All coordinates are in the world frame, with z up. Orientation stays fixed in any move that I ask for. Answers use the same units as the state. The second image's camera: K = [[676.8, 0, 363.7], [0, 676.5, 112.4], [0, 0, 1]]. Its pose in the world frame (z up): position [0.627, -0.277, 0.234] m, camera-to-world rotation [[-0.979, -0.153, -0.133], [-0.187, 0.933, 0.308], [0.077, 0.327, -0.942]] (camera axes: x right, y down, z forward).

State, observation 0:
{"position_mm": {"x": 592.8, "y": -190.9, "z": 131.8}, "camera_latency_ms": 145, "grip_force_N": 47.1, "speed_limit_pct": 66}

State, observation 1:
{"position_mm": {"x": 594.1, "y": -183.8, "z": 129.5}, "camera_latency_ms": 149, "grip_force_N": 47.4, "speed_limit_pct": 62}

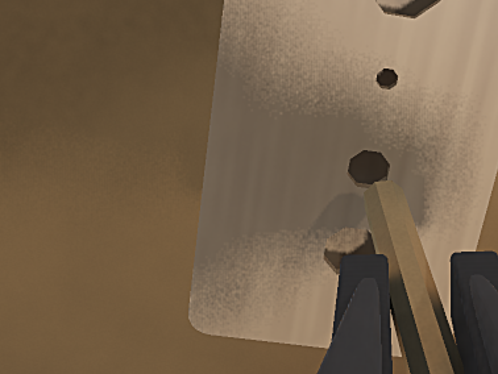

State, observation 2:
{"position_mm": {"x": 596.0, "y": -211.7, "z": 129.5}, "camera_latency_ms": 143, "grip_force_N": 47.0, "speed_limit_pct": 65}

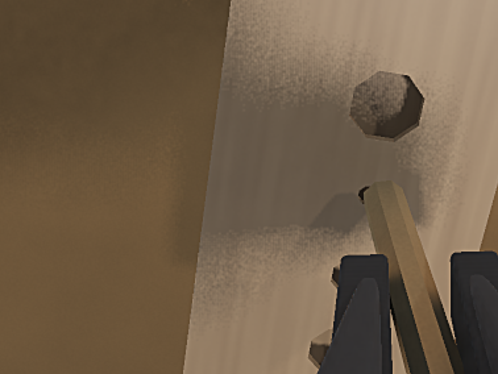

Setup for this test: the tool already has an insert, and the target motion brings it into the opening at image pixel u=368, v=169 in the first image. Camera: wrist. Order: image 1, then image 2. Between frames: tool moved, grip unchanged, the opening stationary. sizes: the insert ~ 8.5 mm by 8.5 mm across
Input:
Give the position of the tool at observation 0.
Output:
{"x": 592.8, "y": -190.9, "z": 131.8}
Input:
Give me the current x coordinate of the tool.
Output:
596.0 mm
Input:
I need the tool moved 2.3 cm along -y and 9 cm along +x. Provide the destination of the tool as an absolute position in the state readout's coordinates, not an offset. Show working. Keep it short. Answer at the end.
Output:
Now at {"x": 596.0, "y": -211.7, "z": 129.5}
Move by {"x": 90.0, "y": -23.0, "z": 0.0}
x: 596.0 + 90.0 = 686.0
y: -211.7 - 23.0 = -234.7
z: 129.5 + 0.0 = 129.5
So: {"x": 686.0, "y": -234.7, "z": 129.5}
